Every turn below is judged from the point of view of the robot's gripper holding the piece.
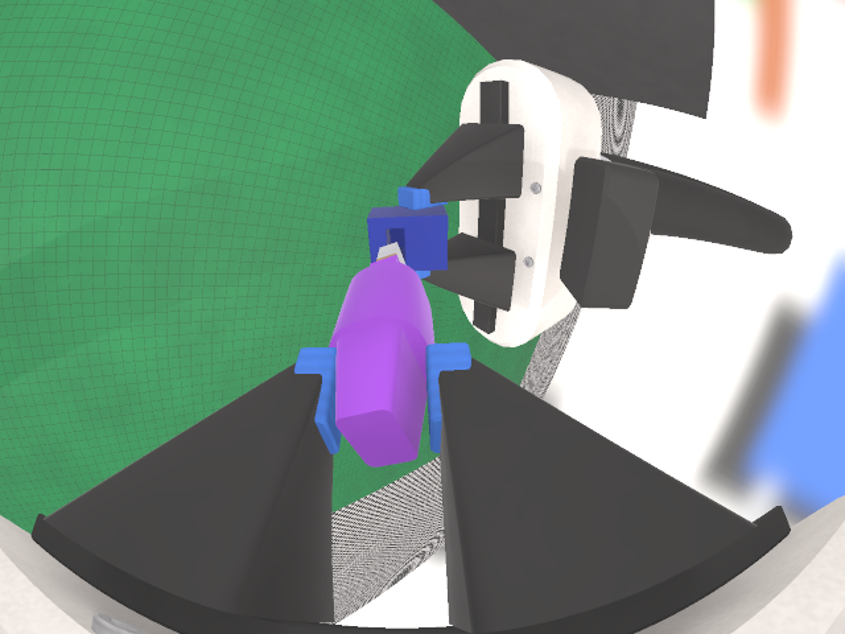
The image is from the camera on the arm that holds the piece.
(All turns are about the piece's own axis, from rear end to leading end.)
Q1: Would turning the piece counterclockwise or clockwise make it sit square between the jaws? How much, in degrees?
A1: clockwise, 17°
